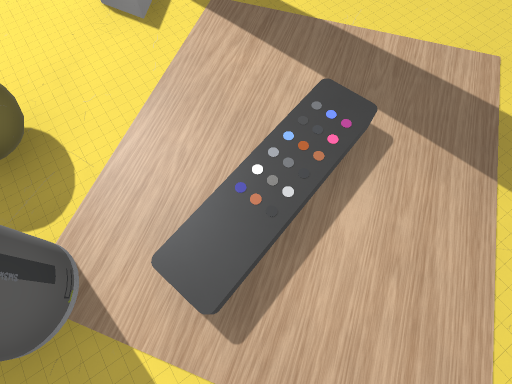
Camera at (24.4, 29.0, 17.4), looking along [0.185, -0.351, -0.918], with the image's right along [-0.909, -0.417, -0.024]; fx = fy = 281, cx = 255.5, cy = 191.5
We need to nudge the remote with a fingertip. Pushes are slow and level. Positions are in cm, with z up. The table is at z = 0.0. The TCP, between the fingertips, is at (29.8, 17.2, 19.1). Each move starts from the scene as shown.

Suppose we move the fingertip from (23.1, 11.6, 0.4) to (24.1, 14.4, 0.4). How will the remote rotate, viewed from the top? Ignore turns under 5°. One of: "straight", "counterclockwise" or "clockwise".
straight

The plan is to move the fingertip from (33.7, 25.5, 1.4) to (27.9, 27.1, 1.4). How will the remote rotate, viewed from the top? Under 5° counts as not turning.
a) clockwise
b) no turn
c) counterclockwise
c

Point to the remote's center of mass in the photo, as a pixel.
(275, 182)

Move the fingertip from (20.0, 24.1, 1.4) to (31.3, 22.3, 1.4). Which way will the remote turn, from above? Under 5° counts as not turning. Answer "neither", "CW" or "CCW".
CW
